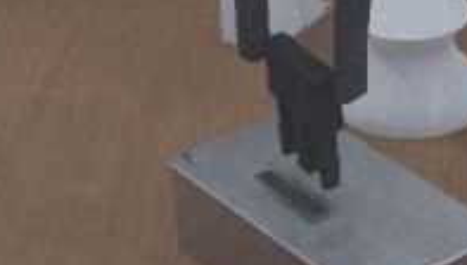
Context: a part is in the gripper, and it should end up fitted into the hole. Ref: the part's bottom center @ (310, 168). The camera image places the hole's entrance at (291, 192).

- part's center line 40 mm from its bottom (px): (301, 60)
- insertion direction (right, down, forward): [0.04, 0.73, 0.69]
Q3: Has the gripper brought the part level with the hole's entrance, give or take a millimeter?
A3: yes
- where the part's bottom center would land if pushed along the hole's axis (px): (310, 169)
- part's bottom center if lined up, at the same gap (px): (291, 192)
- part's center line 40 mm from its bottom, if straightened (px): (306, 59)
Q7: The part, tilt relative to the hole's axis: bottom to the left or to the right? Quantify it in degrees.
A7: right, 2°
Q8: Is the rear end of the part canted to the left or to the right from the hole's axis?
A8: left
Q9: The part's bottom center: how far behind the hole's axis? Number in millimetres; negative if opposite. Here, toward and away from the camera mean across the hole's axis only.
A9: 14
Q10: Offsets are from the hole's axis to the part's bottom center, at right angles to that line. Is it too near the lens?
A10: No
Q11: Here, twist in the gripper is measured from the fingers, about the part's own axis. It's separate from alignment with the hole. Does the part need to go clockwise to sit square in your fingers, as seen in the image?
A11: No
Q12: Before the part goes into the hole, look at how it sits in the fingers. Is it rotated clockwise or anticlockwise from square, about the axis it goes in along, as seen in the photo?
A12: It's rotated clockwise from square.
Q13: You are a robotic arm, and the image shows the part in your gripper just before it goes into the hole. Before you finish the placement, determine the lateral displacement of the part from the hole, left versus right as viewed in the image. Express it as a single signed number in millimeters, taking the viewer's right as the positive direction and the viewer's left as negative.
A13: +7 mm
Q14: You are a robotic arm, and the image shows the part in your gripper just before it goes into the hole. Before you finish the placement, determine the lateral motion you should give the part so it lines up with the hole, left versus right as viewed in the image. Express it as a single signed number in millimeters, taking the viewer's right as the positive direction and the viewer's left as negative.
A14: -7 mm
